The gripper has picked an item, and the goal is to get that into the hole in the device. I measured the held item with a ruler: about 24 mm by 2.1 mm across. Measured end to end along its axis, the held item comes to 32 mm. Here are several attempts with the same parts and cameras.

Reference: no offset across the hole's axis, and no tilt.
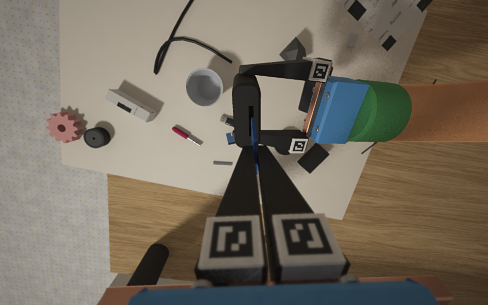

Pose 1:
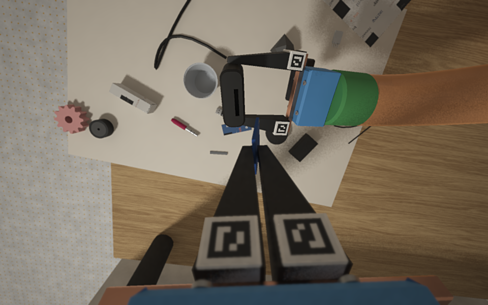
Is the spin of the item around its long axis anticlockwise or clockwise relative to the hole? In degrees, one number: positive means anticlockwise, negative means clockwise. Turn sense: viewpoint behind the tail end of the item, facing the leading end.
+1
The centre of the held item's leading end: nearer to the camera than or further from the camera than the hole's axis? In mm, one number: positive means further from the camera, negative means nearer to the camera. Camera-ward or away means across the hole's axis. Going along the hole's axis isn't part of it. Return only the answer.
+4.1
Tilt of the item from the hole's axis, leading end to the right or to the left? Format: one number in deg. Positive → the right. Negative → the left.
+8
